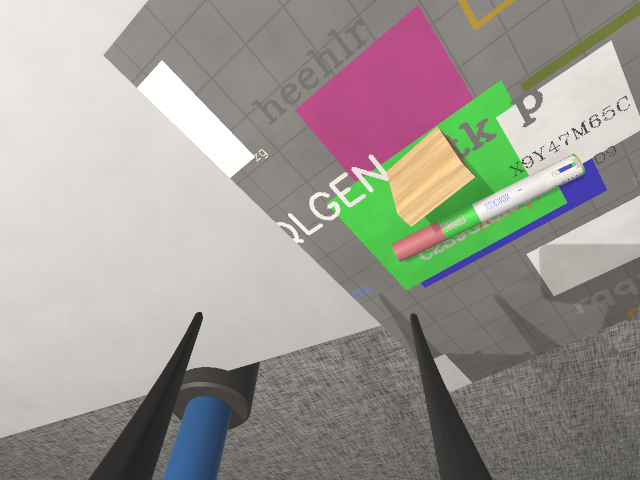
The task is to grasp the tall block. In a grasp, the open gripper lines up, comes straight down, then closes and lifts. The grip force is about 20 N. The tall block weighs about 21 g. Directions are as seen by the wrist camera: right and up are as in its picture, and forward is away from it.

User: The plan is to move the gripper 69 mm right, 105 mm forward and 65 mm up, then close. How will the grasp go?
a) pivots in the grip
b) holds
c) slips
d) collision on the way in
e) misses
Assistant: b

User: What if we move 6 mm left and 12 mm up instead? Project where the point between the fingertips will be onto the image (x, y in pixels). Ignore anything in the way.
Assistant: [289, 285]

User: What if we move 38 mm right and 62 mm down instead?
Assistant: [404, 477]

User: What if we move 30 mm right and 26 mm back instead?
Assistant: [398, 332]

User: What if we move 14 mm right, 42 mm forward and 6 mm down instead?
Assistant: [336, 310]
